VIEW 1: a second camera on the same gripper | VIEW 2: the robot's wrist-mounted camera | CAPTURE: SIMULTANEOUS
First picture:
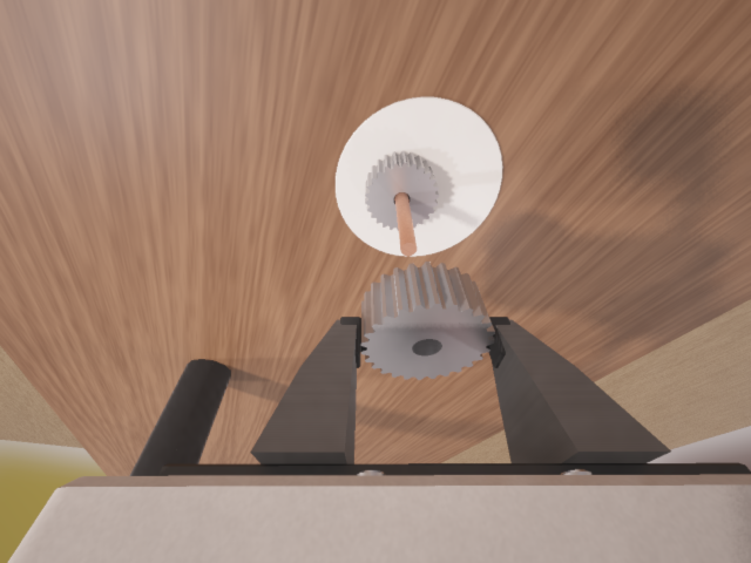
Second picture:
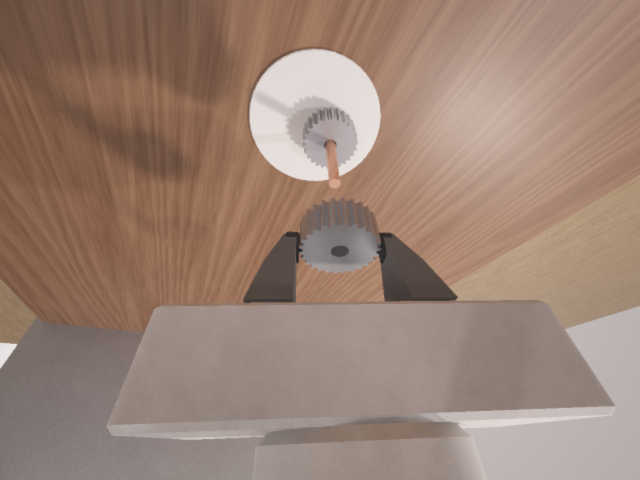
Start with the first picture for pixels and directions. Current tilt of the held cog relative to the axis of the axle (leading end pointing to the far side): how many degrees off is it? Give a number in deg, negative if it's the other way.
-1
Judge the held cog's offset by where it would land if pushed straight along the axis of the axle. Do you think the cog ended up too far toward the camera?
Yes
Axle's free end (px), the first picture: (408, 249)
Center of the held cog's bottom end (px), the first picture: (419, 306)
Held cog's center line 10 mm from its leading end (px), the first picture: (423, 329)
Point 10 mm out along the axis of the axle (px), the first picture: (410, 263)
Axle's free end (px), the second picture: (334, 183)
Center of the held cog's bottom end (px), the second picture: (337, 226)
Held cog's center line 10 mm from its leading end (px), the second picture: (338, 240)
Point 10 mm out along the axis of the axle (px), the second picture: (335, 193)
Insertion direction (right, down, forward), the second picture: [-0.03, -0.77, 0.64]
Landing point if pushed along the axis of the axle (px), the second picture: (333, 185)
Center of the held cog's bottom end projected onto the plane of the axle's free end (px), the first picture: (410, 246)
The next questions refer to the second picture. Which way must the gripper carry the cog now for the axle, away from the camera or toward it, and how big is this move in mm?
Toward the camera, 1.6 mm.
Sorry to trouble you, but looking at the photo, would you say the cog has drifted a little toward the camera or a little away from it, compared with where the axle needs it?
away
